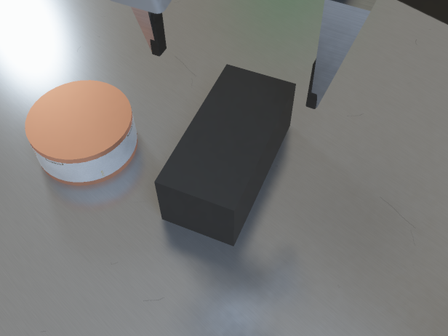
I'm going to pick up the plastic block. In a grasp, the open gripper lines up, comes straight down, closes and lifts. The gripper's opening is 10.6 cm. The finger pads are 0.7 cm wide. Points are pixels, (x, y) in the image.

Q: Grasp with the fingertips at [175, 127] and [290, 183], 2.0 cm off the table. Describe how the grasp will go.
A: It's held firmly, and lifts cleanly.
